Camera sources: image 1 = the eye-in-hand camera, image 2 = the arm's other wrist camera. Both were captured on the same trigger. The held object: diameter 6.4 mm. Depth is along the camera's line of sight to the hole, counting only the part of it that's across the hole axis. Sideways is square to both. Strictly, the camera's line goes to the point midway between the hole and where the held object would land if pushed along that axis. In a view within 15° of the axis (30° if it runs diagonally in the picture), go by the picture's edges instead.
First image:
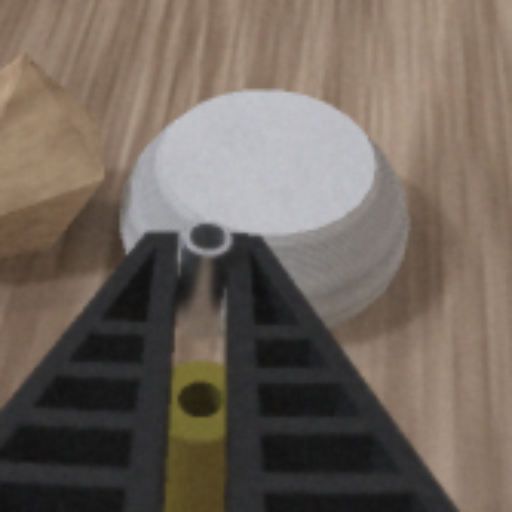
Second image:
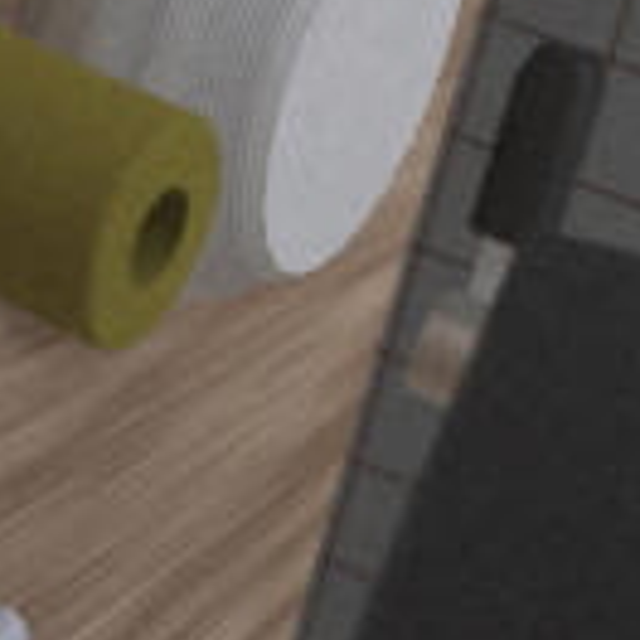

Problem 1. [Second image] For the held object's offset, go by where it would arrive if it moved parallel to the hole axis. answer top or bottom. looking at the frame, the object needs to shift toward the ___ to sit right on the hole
bottom
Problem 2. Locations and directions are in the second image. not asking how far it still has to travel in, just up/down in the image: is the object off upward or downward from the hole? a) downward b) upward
b
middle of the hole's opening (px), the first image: [200, 399]
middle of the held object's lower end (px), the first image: [196, 321]
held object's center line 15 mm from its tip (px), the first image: [205, 250]
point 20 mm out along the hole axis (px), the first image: [203, 315]
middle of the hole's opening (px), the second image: [159, 237]
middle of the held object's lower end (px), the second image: [432, 339]
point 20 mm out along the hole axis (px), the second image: [453, 366]
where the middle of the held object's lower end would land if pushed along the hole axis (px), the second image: [165, 221]
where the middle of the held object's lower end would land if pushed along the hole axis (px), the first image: [194, 397]
